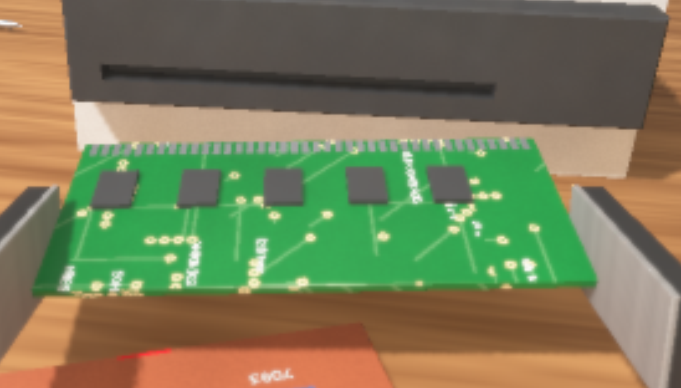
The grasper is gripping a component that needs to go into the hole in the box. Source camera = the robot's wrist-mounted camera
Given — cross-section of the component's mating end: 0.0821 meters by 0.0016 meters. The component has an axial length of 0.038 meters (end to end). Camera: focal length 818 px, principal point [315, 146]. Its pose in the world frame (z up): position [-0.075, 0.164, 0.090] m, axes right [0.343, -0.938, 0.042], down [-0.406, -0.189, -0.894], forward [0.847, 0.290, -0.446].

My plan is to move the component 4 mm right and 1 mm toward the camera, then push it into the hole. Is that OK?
No. That move goes the wrong way. Swing the component's back end 4° left and 7° toward the camera, pivoting on its leading end. Turn it 2° clockwise, as seen from its back end. Move the component 4 mm left and 1 mm toward the camera. Then push it straight in.
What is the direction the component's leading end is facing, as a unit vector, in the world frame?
[0.92, 0.37, 0.12]
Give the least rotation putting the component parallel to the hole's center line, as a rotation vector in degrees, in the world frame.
[-2, 7, -4]
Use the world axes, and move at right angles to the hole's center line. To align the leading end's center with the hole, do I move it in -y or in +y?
+y
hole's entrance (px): [297, 81]
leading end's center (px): [310, 143]
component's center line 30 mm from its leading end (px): [315, 251]
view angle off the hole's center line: 22°
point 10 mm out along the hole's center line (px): [295, 100]
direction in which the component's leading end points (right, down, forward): [-0.03, -0.55, 0.83]
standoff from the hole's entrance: 27 mm
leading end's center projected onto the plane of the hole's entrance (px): [315, 87]
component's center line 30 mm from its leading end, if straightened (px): [304, 231]
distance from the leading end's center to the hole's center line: 4 mm
